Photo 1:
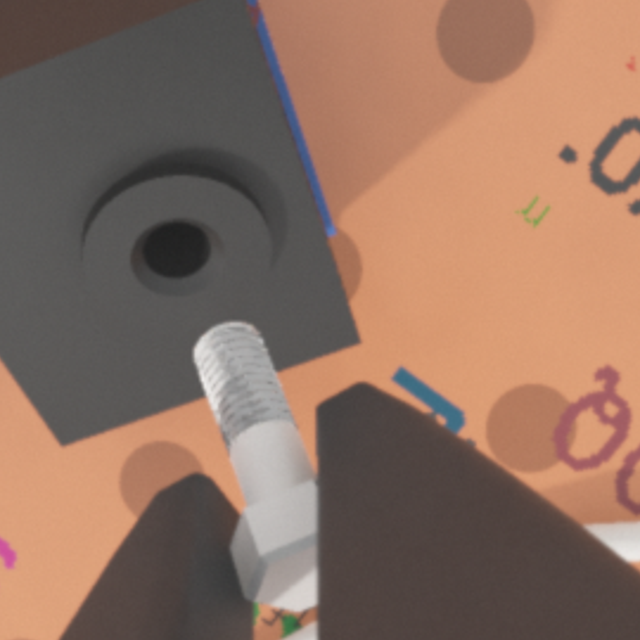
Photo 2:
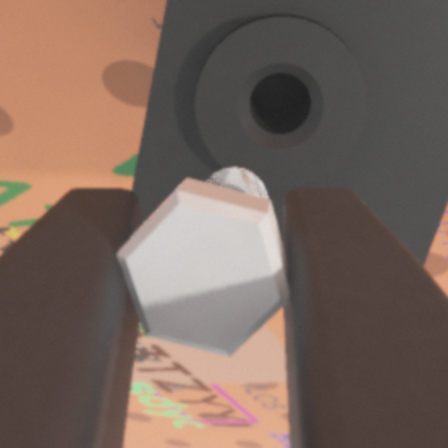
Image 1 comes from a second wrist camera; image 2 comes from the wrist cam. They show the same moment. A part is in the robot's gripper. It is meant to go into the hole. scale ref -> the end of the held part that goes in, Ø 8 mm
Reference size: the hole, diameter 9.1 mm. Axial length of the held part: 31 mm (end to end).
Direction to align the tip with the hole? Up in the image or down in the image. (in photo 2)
up
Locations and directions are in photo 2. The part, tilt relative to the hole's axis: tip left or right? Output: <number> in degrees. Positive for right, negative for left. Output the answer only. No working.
3.7
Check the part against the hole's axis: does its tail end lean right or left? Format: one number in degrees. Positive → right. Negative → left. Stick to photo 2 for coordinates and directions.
-3.7
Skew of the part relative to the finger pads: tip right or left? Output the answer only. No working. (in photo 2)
right
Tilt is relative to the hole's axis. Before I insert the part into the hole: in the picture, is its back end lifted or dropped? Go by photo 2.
Lifted
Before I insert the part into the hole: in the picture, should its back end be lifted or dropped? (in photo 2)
Dropped
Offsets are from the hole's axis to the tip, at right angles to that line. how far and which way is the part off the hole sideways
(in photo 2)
6.4 mm left
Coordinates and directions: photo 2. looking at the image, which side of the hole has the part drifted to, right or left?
left
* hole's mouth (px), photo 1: (178, 258)
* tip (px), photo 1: (227, 346)
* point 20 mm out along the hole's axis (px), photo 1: (195, 359)
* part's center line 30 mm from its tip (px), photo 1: (309, 564)
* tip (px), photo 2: (234, 199)
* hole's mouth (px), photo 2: (280, 107)
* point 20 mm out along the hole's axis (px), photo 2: (287, 147)
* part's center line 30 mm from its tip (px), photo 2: (205, 274)
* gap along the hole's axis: 26.4 mm
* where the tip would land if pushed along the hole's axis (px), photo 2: (236, 136)
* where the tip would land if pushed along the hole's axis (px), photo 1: (199, 210)
